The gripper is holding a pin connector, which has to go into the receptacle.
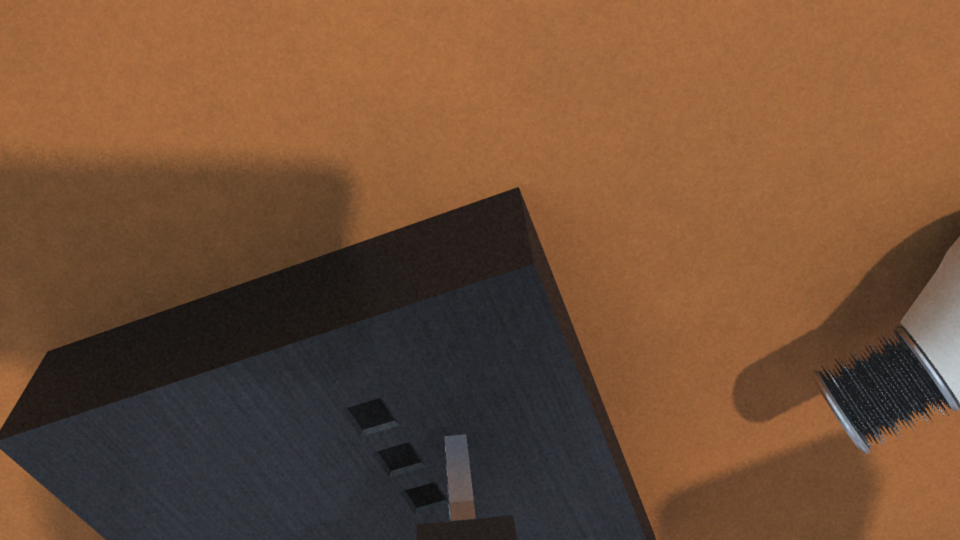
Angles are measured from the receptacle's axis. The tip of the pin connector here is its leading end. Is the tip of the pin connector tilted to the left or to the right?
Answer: The tip is tilted to the left.

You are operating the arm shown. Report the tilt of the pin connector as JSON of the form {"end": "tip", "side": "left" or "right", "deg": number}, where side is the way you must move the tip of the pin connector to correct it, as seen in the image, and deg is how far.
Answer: {"end": "tip", "side": "right", "deg": 2}

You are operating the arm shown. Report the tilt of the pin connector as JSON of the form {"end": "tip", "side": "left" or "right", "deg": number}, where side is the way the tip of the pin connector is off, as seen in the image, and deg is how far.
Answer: {"end": "tip", "side": "left", "deg": 2}

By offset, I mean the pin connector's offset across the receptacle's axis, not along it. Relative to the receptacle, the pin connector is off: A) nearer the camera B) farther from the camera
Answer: B

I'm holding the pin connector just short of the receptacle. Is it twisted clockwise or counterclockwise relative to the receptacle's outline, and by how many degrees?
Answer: Clockwise, 20 degrees.

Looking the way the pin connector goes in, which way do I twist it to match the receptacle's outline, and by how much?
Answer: Counterclockwise, 20°

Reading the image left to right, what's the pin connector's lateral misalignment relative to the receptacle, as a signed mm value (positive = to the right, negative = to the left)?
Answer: +5.5 mm

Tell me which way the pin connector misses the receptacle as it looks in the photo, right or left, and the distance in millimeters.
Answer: Right, 5.5 millimeters
